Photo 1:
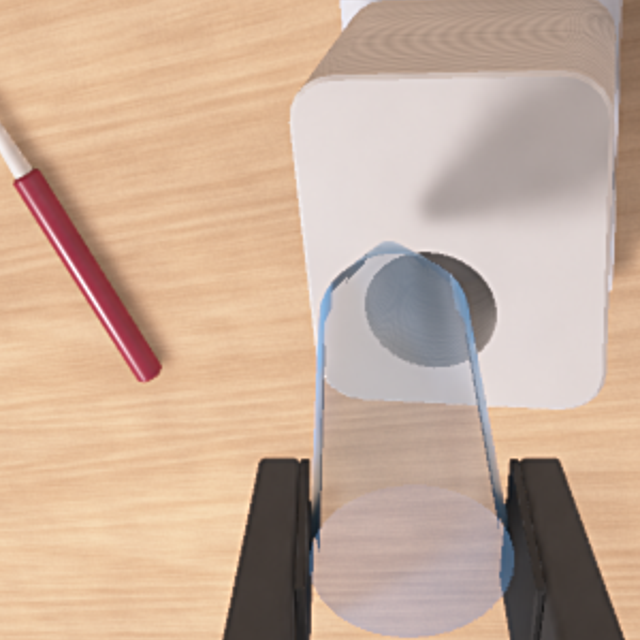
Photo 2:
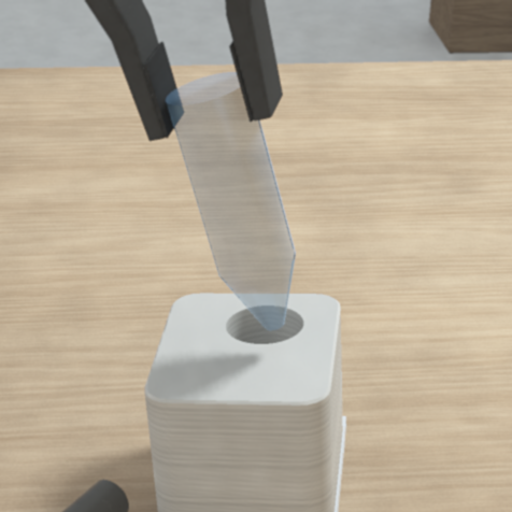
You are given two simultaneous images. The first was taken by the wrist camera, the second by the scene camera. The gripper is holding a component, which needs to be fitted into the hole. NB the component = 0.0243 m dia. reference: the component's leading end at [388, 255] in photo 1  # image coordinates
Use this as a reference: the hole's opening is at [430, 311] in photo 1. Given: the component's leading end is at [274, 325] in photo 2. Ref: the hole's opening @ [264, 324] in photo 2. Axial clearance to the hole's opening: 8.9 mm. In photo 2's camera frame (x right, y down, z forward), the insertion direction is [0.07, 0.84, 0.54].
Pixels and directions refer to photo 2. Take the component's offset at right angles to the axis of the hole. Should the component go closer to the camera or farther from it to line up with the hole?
Farther
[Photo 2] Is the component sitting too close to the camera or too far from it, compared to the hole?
Too close
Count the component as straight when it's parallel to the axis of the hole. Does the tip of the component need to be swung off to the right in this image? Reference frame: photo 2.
No.
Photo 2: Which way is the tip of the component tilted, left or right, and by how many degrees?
Right, 12 degrees
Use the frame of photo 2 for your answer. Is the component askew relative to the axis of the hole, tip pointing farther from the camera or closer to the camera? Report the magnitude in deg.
3° closer
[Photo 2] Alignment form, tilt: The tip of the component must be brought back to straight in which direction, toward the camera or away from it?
The tip must be brought back 3° away from the camera.
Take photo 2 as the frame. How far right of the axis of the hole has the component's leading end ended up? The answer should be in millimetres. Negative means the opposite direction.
+3.1
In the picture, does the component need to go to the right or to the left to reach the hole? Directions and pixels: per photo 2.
It needs to go to the left.
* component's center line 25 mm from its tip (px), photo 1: [394, 330]
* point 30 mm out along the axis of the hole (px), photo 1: [404, 400]
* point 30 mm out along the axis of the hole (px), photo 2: [260, 240]
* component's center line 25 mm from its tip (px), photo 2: [254, 253]
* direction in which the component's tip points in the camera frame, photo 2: [0.27, 0.84, 0.48]
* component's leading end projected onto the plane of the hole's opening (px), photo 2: [275, 350]
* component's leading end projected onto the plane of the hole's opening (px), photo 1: [397, 233]
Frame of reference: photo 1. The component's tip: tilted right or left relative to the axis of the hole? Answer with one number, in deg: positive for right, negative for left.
-12
